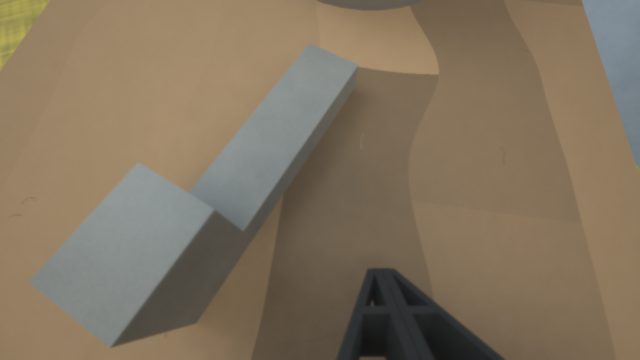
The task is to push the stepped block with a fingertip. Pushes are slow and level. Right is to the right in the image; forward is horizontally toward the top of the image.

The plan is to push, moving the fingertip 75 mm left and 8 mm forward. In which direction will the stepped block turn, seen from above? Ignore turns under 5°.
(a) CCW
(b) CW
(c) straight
b

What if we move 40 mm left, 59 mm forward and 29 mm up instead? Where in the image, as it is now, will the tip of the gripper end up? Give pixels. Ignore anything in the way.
(257, 77)
